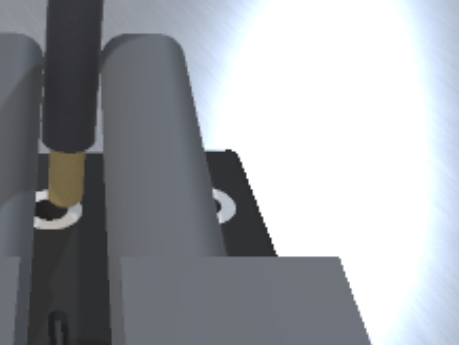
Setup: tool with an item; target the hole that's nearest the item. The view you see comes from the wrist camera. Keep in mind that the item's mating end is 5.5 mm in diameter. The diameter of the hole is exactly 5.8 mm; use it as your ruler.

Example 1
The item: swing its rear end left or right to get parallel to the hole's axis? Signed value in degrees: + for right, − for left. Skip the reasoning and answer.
-1
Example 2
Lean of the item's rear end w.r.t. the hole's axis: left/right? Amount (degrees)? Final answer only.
1° right
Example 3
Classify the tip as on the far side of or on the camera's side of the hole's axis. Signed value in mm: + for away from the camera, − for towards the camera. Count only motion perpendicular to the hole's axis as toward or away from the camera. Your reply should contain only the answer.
0.1
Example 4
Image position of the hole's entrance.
[49, 209]
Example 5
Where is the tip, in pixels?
[64, 200]
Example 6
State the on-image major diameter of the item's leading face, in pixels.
24
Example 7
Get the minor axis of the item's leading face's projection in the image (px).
14
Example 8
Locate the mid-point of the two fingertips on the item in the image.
[71, 59]
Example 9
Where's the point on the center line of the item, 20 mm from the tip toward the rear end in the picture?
[71, 85]
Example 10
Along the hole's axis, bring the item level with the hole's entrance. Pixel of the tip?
[64, 209]
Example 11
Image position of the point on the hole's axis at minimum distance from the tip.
[49, 201]
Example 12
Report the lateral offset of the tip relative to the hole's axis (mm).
2.3
